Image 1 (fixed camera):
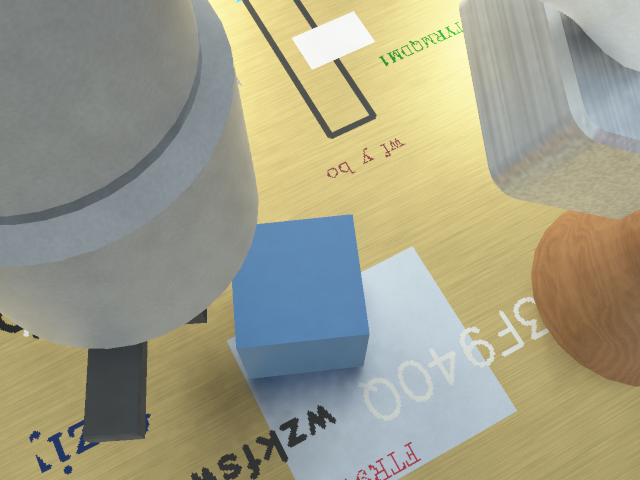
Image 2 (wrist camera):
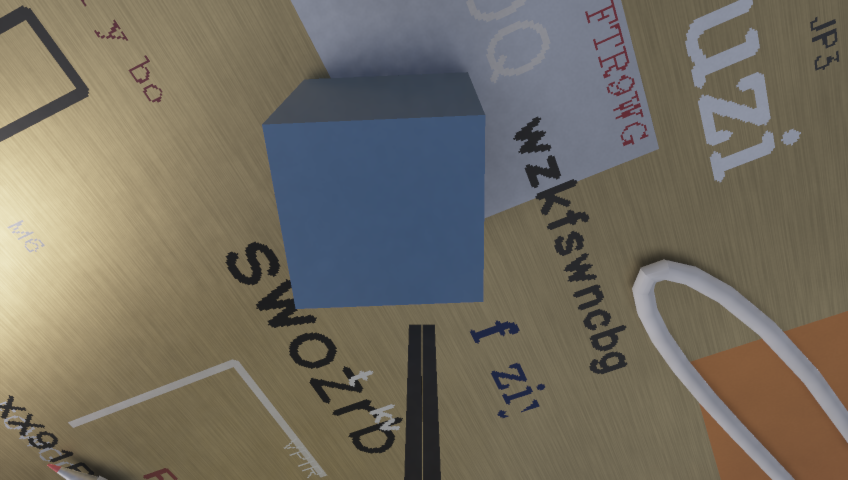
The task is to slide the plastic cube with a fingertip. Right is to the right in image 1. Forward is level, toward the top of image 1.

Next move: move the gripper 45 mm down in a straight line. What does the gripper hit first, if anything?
The table
